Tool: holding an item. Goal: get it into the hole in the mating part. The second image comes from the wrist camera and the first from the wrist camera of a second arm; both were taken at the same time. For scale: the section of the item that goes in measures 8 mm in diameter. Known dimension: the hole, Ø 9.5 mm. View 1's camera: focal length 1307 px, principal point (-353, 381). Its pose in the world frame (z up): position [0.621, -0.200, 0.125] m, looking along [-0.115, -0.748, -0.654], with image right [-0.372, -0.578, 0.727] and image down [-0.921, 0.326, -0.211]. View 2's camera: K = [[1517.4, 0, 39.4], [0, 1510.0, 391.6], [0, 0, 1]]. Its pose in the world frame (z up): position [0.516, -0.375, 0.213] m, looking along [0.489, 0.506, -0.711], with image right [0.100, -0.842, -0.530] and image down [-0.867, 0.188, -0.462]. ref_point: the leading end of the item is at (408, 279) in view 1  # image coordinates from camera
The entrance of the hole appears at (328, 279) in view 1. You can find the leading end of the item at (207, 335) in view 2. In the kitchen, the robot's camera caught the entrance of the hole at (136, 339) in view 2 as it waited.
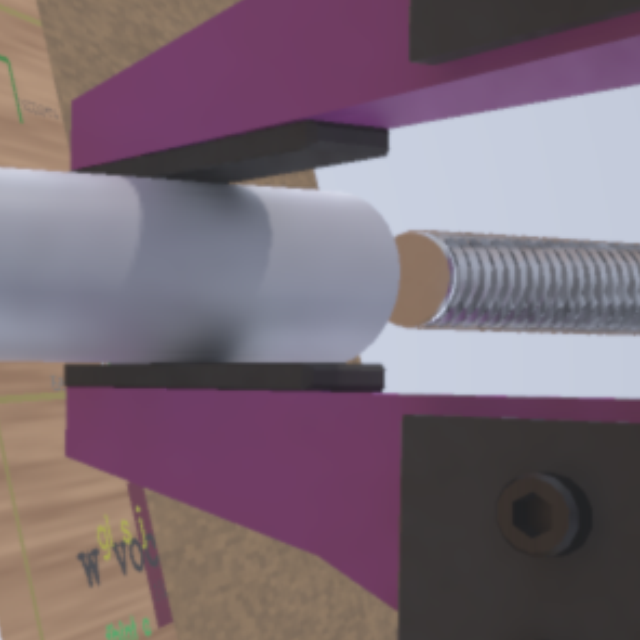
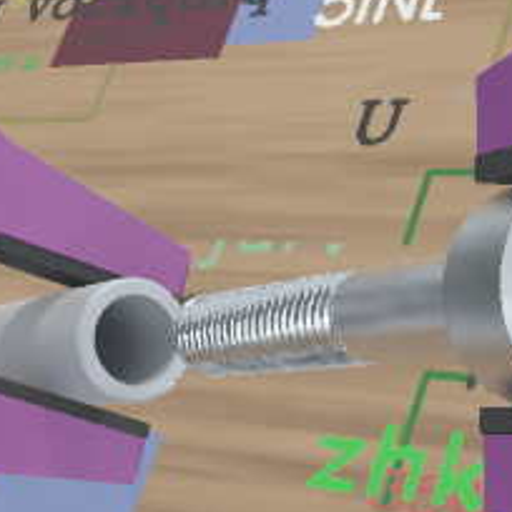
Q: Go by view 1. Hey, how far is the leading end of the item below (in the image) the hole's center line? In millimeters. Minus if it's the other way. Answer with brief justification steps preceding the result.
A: Tip at (408, 279), hole at (328, 279)
Gap along the axis ≈ 10.7 mm
Pushed straight in, it lands at (302, 274)
Its miss has a component of 4.0 px toward the top of the picture
Scale that way ≈ 13.29 px/mm
Offset = 4.0 / 13.29 = 0.3 mm
Final answer: -0.3

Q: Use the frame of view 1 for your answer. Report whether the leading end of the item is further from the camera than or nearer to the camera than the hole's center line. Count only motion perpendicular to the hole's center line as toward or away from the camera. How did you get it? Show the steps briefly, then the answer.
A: View 1: tip at (408, 279), hole at (328, 279)
View 2: tip at (207, 335), hole at (136, 339)
Let g be the gap along the axis, d the offset away from view 1's camera, and s the offset downward in view 1
s ≈ -0.3 mm
In view 1 it looks 5.6 mm out along the axis: 0.69 g - 0.72 d = 5.6
In view 2 it looks 6.9 mm out along the axis: 0.43 g + 0.86 d - 0.27 s = 6.9
Solving: g = 10.8 mm, d = 2.5 mm
Final answer: further
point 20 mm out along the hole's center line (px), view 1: (522, 288)
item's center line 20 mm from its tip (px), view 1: (587, 287)
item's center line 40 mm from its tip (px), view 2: (468, 304)
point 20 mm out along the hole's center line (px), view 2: (231, 327)
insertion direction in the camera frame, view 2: [-0.37, 0.02, 0.93]
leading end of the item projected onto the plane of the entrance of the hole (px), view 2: (158, 341)

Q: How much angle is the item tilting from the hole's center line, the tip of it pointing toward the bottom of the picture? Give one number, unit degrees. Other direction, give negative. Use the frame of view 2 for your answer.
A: 0
